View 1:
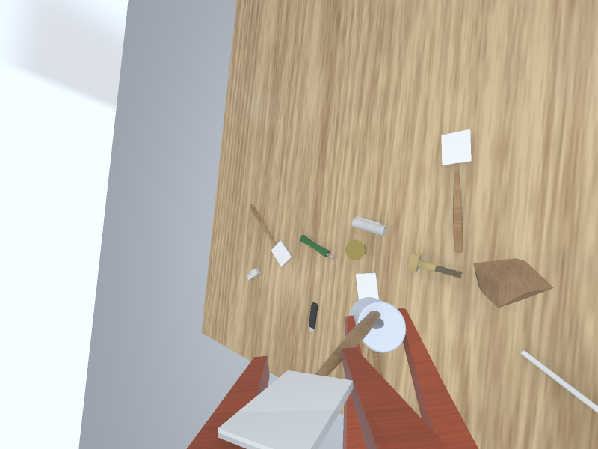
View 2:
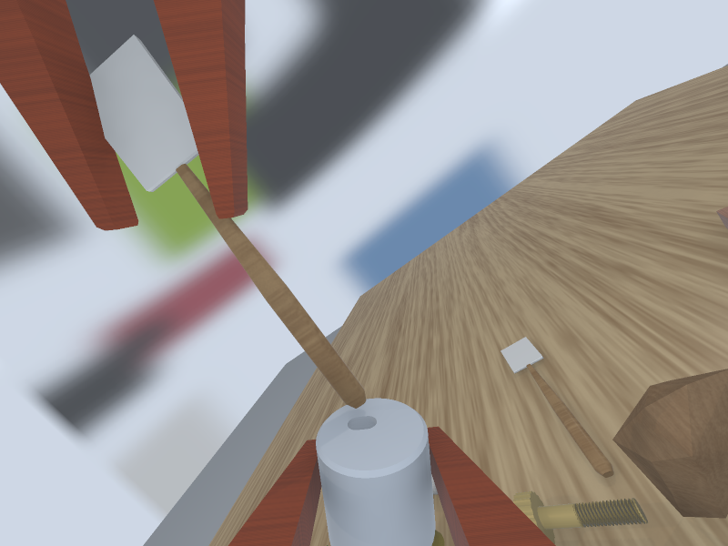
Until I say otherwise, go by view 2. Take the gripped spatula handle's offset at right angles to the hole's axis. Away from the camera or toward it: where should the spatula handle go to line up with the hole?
Toward it
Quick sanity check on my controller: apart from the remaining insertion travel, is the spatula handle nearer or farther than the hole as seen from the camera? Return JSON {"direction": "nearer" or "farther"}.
{"direction": "farther"}
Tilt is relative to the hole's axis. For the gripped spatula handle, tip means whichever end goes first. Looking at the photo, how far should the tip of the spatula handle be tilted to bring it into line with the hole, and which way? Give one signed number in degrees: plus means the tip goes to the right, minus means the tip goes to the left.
-29°
